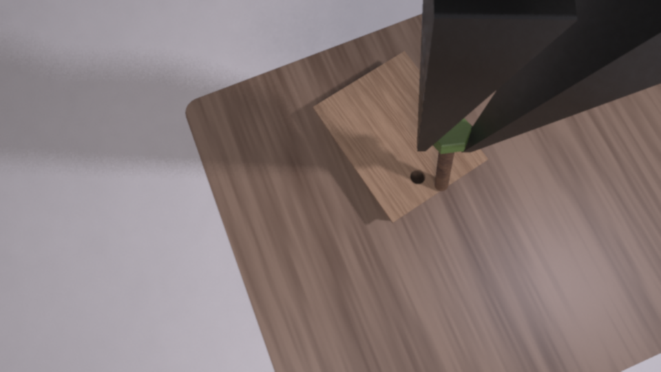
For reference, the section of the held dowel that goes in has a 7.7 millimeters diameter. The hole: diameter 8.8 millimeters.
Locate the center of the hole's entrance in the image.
[417, 177]

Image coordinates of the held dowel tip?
[441, 185]

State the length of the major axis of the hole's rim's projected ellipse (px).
15 px

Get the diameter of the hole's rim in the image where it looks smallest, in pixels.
14 px

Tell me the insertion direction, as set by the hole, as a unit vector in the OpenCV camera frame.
[0.02, 0.22, 0.97]

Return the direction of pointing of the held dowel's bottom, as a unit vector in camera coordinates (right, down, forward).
[0.17, 0.46, 0.87]

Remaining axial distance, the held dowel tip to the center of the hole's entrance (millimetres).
1.3 mm

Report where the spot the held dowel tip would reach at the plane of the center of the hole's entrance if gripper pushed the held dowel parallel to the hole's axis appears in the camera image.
[440, 185]

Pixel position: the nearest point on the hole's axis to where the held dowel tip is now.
[418, 176]

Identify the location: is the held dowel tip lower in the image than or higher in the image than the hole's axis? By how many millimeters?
lower, 5.2 mm

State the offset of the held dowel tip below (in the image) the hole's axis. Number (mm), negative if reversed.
5.2

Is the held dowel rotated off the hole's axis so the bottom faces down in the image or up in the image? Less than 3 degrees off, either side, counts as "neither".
down

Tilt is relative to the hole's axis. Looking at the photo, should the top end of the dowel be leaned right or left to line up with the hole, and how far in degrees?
Right, 8.9°

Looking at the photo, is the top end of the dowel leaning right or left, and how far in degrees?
Left, 8.9°
